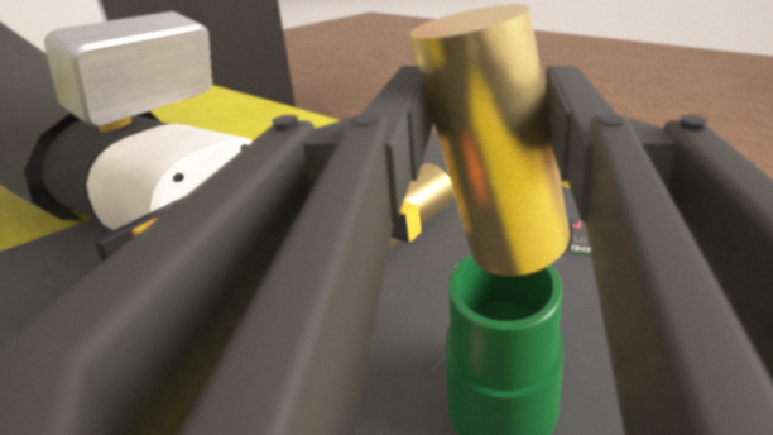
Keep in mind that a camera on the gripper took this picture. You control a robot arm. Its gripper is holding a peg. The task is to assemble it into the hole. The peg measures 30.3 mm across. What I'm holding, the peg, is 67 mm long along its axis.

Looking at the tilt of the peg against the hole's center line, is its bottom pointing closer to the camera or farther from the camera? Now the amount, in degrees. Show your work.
If it were straight, the peg would be seen about 52° from end-on
It's seen about 52° from end-on
Its upper end leans 52 - 52 = 0°
Answer: 0 deg

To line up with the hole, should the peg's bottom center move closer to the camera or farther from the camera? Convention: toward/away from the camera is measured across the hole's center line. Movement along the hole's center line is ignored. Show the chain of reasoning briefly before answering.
Bottom at [518, 238], hole at [504, 282]
Gap along the axis ≈ 23.6 mm
Pushed straight in, it lands at [517, 299]
Its miss has a component of 16.7 px closer to the camera
Scale that way ≈ 2.3 px/mm
Offset = 16.7 / 2.3 = 7.3 mm
Answer: Farther

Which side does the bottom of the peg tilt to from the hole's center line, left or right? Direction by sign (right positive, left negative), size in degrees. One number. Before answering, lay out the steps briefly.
Bottom at [518, 238]
50 mm back along its center line: [483, 83]
If it were straight, that would be at [523, 79]
The difference has a component of 39.4 px left
At about 3.82 px/mm, that's 39.4 / 3.82 = 10.3 mm
Its upper end leans asin(10.3 / 50) = 12° that way, so its bottom points right
Answer: 12
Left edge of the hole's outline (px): [457, 279]
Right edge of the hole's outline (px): [553, 284]
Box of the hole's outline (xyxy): [456, 250, 553, 321]
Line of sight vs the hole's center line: 47 deg
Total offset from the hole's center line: 8.3 mm
